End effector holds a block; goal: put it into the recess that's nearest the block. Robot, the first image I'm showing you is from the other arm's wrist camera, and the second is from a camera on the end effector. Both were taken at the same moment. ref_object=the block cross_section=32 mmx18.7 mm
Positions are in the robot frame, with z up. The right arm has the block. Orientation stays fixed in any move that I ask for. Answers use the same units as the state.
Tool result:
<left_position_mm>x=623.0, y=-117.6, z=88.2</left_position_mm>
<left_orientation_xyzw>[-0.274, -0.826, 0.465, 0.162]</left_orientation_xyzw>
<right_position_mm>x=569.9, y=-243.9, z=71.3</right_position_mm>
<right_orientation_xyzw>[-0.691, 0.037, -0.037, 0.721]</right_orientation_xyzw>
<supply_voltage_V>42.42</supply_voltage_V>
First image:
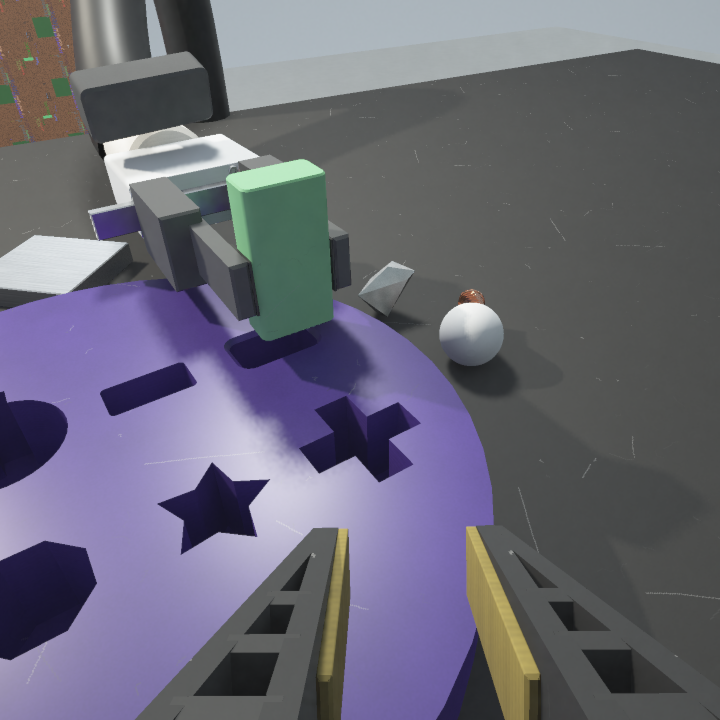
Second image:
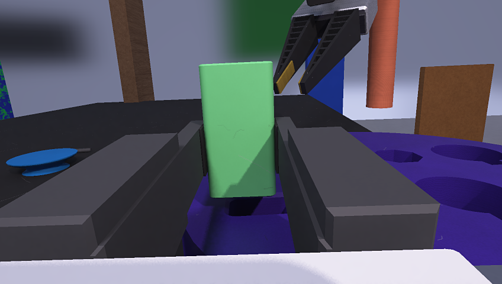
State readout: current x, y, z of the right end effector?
x=569.9, y=-243.9, z=71.3
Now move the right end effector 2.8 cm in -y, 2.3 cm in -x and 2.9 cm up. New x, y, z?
x=546.9, y=-271.9, z=100.3
